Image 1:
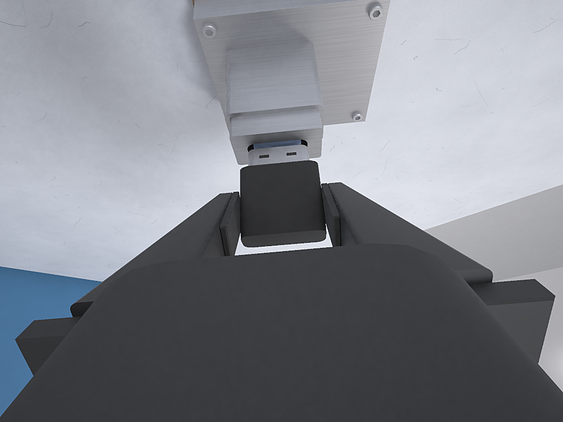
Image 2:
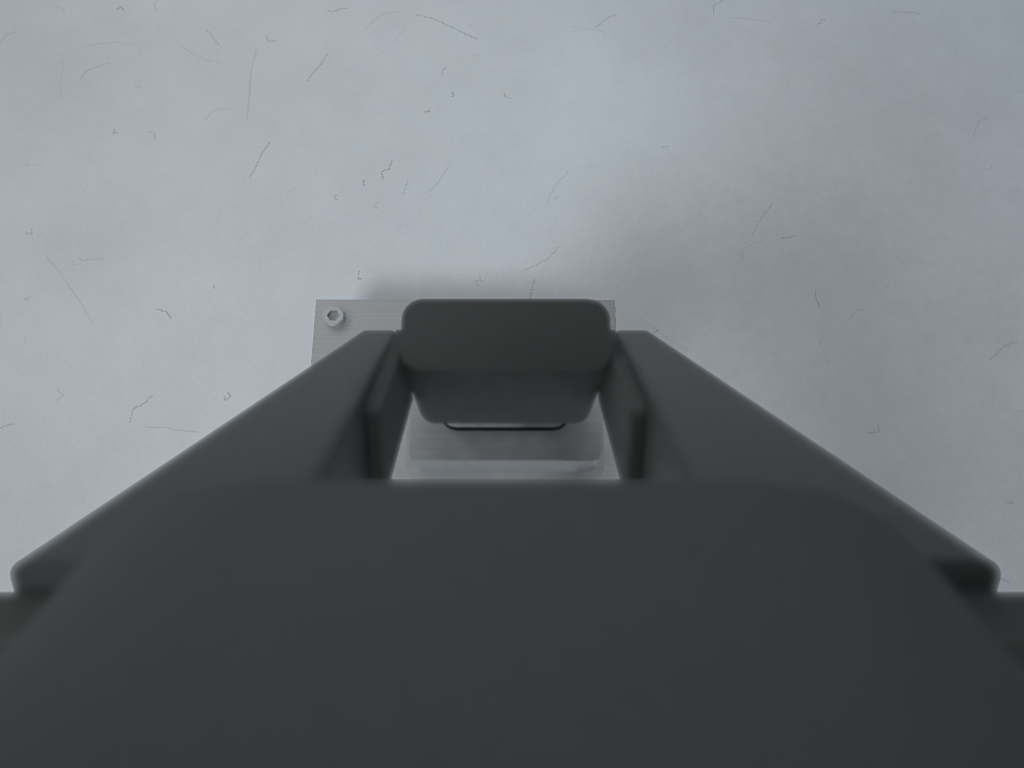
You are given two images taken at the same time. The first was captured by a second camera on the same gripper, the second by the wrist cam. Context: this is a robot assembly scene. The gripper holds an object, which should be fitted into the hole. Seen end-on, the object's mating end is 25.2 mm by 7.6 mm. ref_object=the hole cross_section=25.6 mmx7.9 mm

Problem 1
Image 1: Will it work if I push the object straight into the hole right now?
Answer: Yes. It's lined up and straight, so guide it straight in.

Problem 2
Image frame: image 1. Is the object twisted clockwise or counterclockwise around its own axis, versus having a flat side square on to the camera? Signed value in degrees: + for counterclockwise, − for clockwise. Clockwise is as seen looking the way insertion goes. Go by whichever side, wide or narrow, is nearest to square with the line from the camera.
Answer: 3
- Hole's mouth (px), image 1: [277, 147]
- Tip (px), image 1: [278, 152]
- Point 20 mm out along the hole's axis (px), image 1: [280, 188]
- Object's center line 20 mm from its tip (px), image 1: [280, 192]
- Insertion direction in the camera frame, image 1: [-0.06, -0.89, 0.46]
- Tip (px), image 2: [504, 408]
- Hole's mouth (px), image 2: [505, 411]
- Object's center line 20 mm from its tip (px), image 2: [505, 376]
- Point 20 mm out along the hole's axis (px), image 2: [505, 380]
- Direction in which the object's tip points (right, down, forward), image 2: [0.00, 0.31, 0.95]
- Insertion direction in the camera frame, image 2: [0.00, 0.31, 0.95]
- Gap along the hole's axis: 2 mm
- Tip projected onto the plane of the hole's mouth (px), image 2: [504, 411]
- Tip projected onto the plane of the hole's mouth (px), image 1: [277, 147]
